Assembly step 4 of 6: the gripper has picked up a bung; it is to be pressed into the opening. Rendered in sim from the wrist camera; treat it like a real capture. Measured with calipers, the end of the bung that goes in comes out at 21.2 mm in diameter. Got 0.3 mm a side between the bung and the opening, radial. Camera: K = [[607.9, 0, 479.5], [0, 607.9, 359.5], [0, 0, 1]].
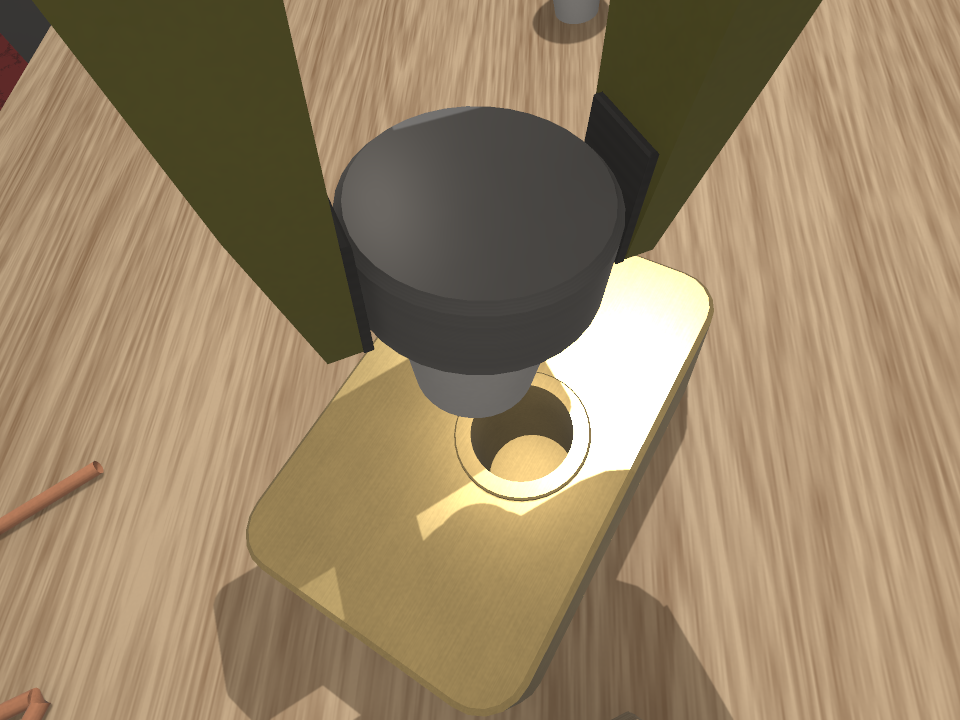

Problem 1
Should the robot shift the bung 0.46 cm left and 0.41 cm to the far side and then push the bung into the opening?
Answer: No. That move goes the wrong way. Tilt the bung's upper end 11 deg left and 3 deg to the near side, pivoting on its tip. Move the bung 0.46 cm right and 0.41 cm to the far side. Then guide it straight in.

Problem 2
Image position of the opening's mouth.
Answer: (521, 431)

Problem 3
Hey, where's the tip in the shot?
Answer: (474, 364)

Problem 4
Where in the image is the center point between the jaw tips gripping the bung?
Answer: (481, 272)

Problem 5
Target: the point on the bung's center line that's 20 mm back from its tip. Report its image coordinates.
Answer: (477, 275)

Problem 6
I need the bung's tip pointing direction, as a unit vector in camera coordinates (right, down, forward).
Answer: [-0.02, 0.53, 0.85]

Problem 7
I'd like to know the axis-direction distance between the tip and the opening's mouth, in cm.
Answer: 4.23 cm

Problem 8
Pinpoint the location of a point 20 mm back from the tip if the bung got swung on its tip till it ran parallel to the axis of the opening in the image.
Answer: (448, 288)

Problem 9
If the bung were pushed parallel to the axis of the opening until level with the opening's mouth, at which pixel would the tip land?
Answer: (505, 455)

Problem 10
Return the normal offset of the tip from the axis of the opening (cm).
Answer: 0.62 cm
